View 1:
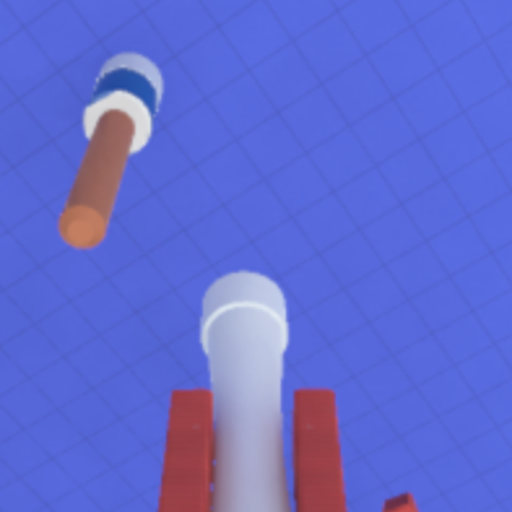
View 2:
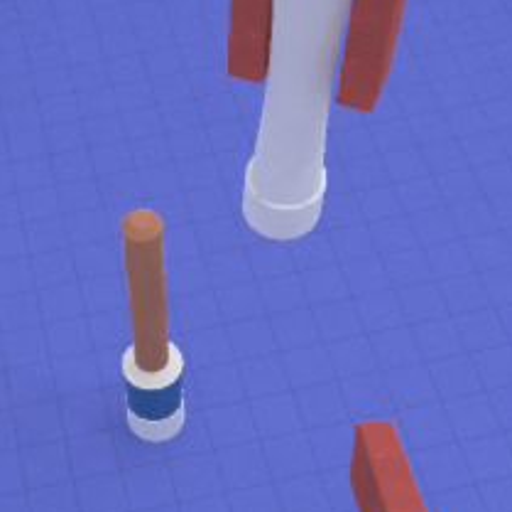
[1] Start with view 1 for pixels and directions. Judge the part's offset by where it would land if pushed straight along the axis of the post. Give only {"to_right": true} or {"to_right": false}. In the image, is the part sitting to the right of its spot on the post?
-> {"to_right": true}

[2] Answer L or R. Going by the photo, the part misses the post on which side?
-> R

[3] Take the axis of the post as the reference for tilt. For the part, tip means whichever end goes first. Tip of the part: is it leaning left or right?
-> Left.

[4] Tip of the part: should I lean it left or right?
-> Right.

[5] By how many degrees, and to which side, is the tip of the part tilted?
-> 3.1° to the left

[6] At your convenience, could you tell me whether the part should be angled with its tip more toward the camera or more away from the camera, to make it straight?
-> Away
